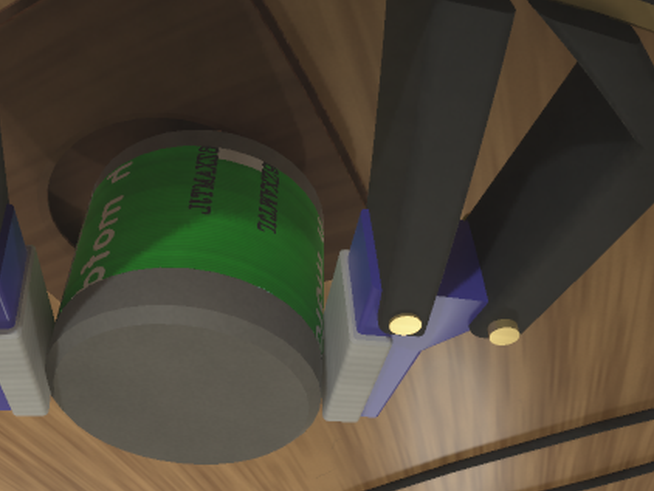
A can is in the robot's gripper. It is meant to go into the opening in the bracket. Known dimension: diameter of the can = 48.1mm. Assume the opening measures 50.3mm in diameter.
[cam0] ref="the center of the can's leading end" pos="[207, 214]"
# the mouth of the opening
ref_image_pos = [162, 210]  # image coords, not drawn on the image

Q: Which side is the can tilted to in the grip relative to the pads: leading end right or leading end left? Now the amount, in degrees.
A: 5° right
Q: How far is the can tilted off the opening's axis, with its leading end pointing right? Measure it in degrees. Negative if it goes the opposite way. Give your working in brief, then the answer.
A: Leading end at [207, 214]
30 mm back along its center line: [191, 322]
If it were straight, that would be at [199, 325]
The difference has a component of 8.7 px left
At about 5.42 px/mm, that's 8.7 / 5.42 = 1.6 mm
Its tail end leans asin(1.6 / 30) = 3° that way, so its leading end points right
Answer: +3
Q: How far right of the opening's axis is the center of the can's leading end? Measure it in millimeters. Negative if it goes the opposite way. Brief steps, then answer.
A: Leading end at [207, 214], opening at [162, 210]
Gap along the axis ≈ 3.5 mm
Pushed straight in, it lands at [207, 203]
Its miss has a component of 44.0 px right
Scale that way ≈ 4.73 px/mm
Offset = 44.0 / 4.73 = 9.3 mm
Answer: +9.3
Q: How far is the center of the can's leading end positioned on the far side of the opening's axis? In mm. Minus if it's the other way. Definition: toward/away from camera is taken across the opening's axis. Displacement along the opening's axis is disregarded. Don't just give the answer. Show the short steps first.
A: Leading end at [207, 214], opening at [162, 210]
Gap along the axis ≈ 3.5 mm
Pushed straight in, it lands at [207, 203]
Its miss has a component of 10.6 px closer to the camera
Scale that way ≈ 3.27 px/mm
Offset = 10.6 / 3.27 = 3.2 mm
Answer: -3.2
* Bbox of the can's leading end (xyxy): [102, 132, 313, 283]
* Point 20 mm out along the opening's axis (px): [155, 278]
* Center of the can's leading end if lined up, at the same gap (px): [161, 221]
